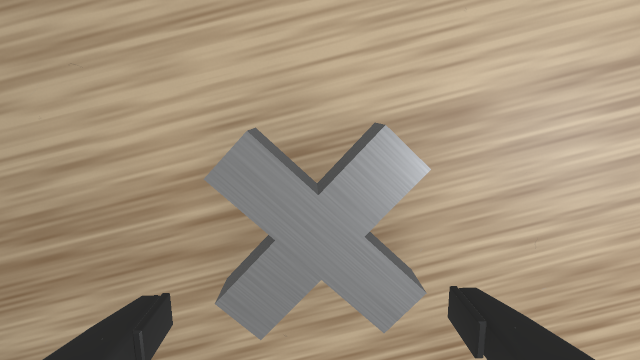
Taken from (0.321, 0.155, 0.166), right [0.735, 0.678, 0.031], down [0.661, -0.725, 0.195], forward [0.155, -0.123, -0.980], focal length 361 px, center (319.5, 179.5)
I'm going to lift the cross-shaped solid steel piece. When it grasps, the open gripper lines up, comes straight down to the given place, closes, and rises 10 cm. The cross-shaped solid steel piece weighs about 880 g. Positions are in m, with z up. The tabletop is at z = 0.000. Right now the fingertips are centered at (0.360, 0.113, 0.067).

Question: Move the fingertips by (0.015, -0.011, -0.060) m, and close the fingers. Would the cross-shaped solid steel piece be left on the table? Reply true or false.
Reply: true
